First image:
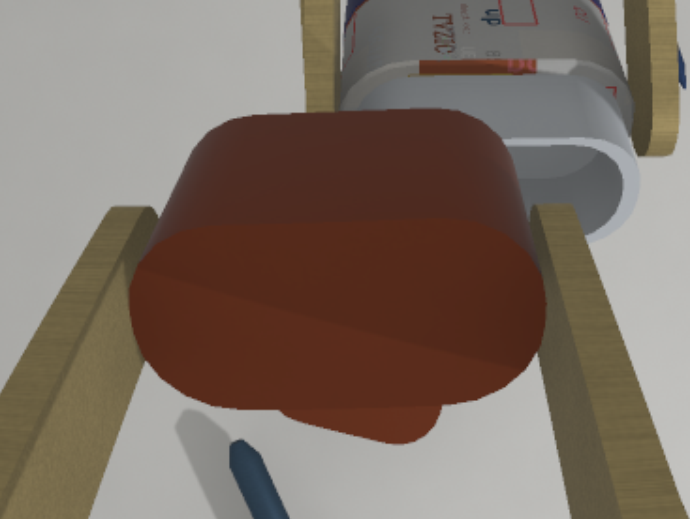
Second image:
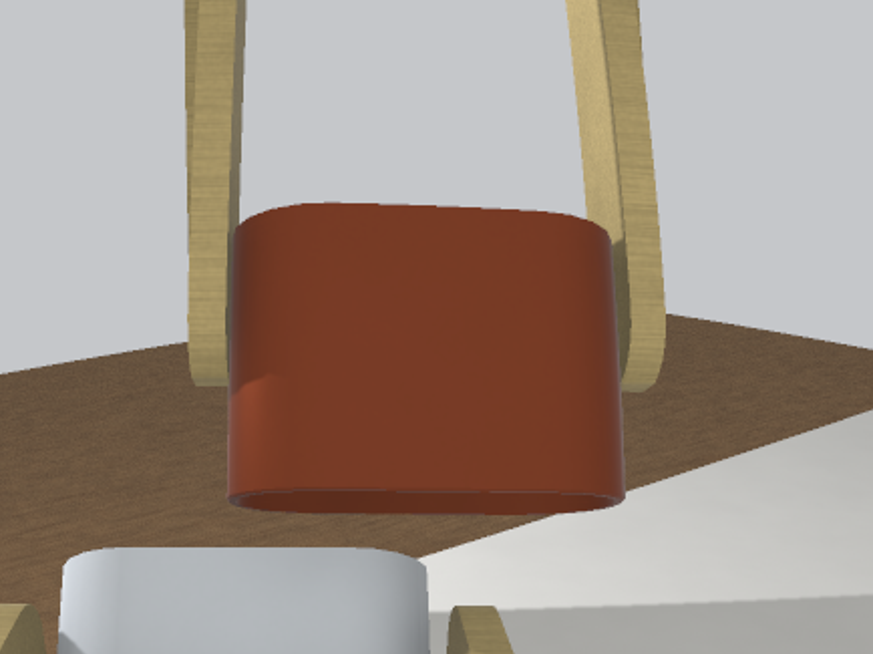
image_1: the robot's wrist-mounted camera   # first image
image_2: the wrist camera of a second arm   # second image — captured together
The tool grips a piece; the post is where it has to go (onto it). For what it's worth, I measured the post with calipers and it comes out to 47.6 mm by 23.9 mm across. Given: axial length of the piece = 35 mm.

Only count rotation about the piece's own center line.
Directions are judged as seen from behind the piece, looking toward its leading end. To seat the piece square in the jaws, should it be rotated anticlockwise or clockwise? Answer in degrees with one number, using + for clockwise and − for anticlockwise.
1.9
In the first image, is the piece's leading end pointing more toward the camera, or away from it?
away
